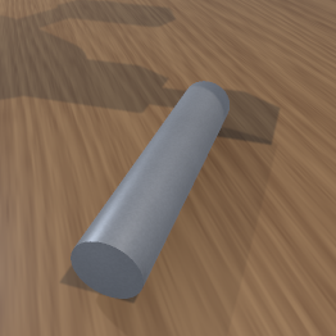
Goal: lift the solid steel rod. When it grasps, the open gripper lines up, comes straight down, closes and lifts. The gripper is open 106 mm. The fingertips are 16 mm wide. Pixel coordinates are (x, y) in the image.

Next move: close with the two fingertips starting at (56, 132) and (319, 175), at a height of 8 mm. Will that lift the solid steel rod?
Yes
